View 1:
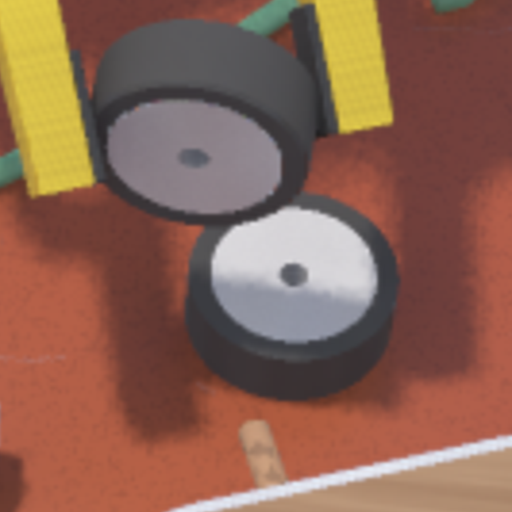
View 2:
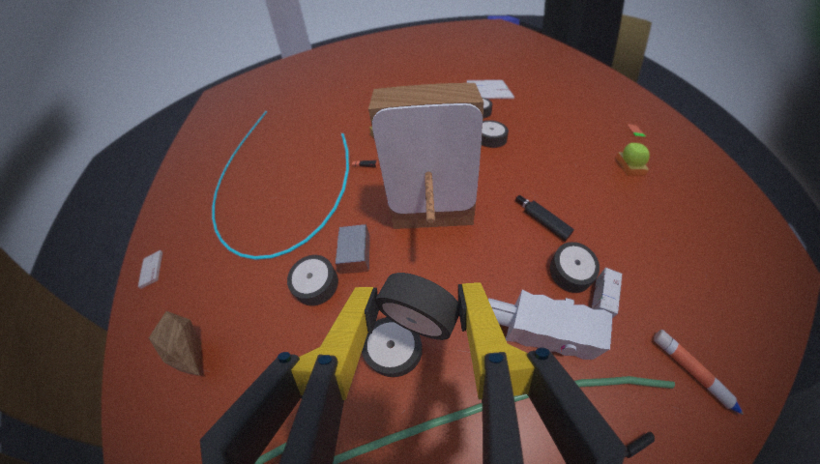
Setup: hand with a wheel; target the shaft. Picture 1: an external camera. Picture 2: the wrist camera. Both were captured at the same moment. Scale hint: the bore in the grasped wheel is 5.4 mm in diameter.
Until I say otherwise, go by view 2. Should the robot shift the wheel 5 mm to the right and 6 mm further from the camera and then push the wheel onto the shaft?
No. Swing the wheel's tail end 25° to the right, pivoting on its leading end. Then make that move, and guide it straight on.
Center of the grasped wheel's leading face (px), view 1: [193, 158]
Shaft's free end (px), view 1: [252, 426]
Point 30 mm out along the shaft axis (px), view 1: [201, 283]
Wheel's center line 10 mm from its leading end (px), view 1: [203, 113]
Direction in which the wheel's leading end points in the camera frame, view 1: [-0.21, 0.83, -0.53]
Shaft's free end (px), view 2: [430, 221]
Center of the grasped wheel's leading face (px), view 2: [424, 295]
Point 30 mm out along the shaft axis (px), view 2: [432, 263]
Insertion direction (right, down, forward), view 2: [0.01, -0.79, 0.62]
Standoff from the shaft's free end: 52 mm
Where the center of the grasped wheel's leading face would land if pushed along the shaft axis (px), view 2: [422, 215]
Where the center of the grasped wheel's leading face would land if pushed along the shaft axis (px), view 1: [281, 401]
